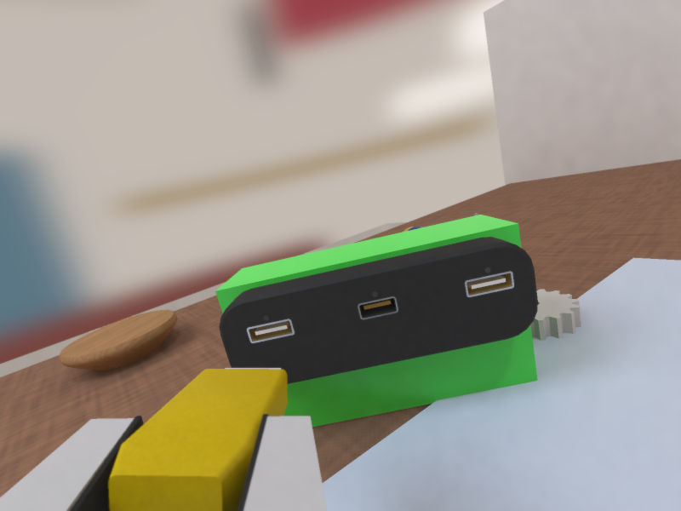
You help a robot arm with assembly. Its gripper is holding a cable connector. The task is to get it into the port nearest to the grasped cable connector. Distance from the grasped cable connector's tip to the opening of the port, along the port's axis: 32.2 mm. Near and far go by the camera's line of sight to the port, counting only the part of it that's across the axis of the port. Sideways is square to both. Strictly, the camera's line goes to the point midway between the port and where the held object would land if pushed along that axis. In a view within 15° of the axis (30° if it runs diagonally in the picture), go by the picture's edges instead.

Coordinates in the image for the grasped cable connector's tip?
(253, 375)
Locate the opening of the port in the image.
(270, 331)
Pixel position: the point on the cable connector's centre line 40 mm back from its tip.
(176, 485)
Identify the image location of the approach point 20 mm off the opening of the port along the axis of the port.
(256, 359)
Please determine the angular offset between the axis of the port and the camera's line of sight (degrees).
27°
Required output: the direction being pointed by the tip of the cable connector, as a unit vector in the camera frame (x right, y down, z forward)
[0.03, -0.05, 1.00]
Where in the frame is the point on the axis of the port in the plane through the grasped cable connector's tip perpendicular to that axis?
(245, 383)
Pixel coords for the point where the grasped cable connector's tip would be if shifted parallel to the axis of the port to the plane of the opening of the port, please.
(277, 325)
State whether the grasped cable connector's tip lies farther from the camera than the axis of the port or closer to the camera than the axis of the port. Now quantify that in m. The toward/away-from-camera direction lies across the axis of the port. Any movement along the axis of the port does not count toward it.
Closer, 0.0029 m
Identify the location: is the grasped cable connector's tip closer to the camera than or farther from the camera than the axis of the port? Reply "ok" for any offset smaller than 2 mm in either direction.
Closer
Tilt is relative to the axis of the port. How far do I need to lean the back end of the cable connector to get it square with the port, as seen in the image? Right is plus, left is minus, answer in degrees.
5°
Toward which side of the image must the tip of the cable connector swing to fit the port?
Left
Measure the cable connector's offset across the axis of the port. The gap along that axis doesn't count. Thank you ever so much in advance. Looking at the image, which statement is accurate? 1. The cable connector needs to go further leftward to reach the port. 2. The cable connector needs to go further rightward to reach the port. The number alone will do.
1
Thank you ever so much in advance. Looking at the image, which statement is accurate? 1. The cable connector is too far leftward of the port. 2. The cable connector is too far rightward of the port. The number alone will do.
2
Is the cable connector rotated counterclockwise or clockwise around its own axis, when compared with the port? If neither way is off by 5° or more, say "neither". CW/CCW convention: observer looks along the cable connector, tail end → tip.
Clockwise
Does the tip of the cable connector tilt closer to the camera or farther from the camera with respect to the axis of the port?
Farther
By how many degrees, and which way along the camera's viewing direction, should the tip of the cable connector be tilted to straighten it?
8° toward the camera
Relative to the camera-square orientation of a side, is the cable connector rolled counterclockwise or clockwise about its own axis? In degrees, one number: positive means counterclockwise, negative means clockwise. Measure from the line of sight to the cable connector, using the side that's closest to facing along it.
35
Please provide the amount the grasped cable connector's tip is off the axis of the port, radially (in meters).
0.0032 m
